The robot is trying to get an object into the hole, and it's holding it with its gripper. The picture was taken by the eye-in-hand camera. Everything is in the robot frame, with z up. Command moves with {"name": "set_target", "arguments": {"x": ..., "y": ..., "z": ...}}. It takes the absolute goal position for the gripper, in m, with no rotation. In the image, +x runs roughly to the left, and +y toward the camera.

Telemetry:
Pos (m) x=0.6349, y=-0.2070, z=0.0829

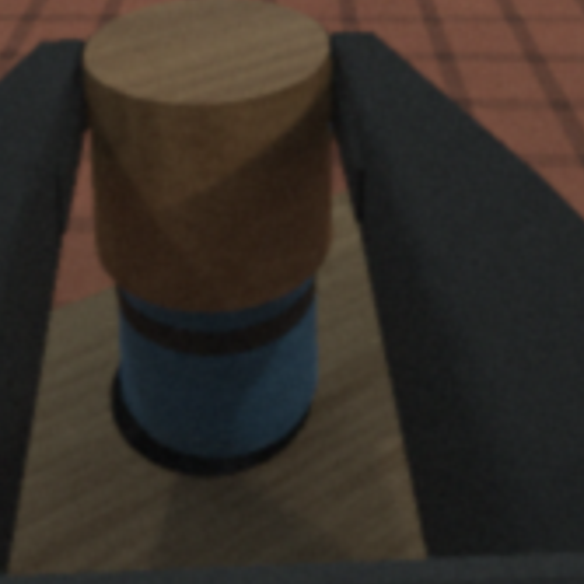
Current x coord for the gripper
0.6349 m
